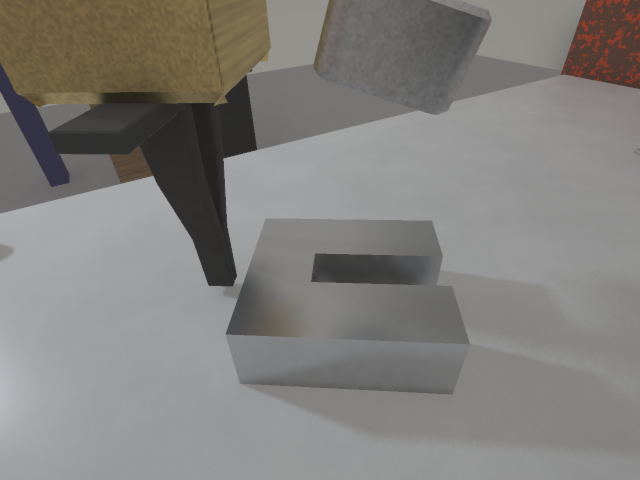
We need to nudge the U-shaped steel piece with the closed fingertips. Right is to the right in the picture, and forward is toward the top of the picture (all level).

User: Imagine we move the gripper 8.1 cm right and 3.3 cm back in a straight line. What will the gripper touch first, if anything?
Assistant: The U-shaped steel piece
